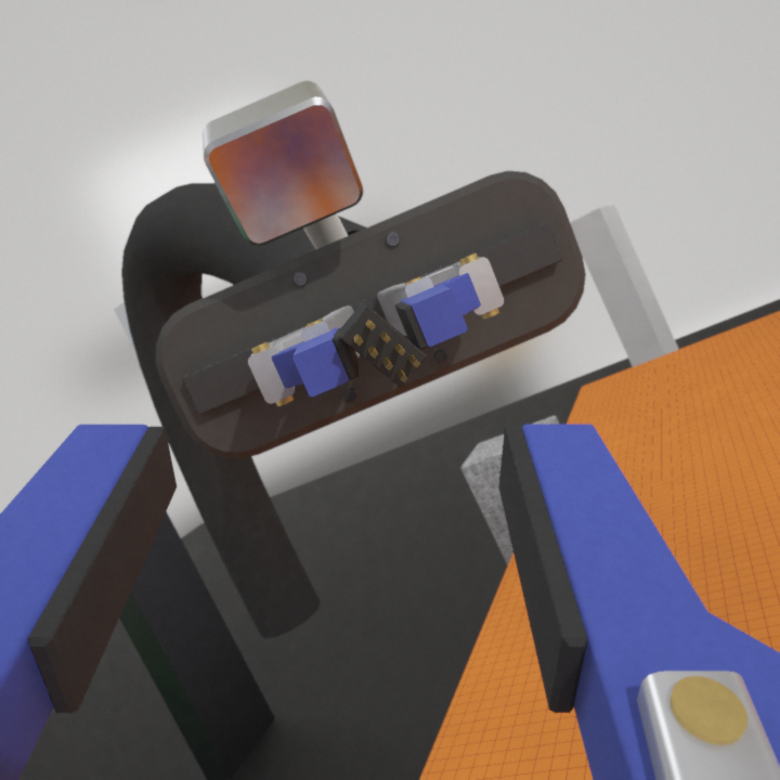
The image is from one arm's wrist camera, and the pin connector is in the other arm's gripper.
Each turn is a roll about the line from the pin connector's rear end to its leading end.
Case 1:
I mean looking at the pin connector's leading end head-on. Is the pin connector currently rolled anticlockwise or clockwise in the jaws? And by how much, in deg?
anticlockwise, 27°
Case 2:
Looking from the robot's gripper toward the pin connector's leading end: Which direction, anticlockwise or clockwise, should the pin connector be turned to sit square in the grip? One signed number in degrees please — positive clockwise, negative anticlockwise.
-27
